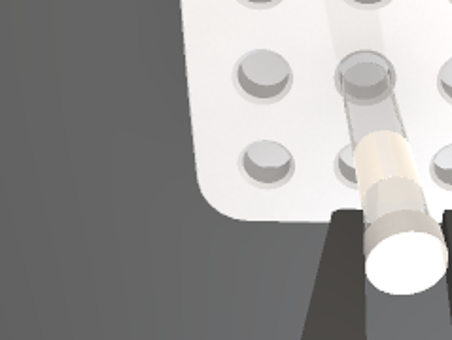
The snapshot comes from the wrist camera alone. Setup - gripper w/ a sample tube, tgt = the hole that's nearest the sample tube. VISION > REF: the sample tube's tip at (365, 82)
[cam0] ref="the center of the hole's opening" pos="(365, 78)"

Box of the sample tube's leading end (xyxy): [343, 62, 387, 101]
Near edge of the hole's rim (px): (363, 54)
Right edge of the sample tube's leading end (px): (387, 80)
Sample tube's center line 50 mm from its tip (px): (400, 233)
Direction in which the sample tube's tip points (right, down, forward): [-0.11, -0.59, 0.80]
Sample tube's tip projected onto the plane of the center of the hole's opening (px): (365, 78)
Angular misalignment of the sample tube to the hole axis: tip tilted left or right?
Left
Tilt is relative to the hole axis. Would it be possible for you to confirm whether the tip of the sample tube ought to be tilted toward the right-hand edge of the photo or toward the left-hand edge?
It ought to be tilted toward the right-hand edge.
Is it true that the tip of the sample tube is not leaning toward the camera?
No
